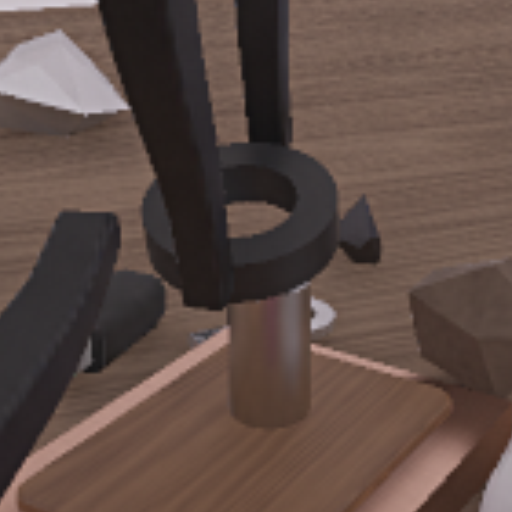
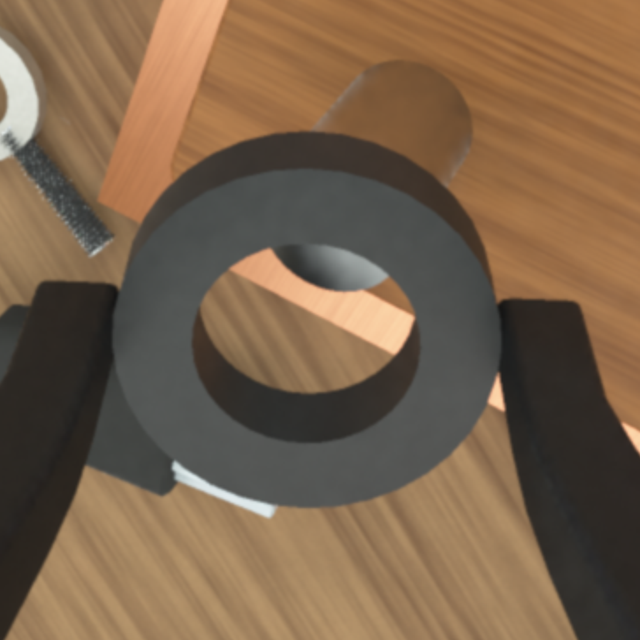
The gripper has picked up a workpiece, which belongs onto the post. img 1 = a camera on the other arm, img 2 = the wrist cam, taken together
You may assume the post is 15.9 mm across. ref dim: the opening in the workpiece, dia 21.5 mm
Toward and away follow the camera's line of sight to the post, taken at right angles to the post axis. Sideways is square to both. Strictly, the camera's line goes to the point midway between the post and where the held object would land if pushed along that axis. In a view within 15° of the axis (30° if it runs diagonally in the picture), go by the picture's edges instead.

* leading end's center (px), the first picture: (243, 237)
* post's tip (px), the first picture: (268, 278)
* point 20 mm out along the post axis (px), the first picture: (267, 179)
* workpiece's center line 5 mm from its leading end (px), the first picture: (241, 216)
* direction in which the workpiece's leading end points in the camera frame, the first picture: [0.07, 0.84, 0.54]
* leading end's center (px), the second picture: (307, 299)
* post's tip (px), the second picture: (332, 222)
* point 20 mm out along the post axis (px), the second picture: (263, 315)
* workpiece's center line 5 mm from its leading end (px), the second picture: (306, 324)
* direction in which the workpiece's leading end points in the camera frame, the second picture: [0.04, -0.38, 0.92]
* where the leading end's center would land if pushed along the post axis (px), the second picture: (333, 263)
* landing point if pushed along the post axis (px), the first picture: (244, 276)

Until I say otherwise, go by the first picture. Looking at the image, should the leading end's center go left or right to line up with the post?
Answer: right

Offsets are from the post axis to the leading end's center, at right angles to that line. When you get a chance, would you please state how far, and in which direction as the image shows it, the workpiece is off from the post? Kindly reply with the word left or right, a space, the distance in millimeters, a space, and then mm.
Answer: left 4.5 mm

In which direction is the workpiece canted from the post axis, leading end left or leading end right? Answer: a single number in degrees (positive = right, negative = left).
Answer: +4

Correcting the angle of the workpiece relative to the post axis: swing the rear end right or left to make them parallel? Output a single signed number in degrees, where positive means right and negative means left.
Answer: +4

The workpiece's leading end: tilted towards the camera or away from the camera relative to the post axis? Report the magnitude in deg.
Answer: 18° away

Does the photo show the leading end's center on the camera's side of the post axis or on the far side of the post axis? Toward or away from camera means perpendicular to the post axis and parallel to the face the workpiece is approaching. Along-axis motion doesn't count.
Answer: far side

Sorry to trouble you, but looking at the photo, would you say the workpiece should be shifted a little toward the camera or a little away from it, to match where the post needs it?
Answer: toward

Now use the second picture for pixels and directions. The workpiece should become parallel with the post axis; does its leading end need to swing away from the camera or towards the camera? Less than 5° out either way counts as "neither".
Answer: towards

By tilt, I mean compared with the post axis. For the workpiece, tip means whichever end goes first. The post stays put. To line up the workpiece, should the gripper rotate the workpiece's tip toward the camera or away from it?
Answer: Rotate the tip 10° toward the camera.
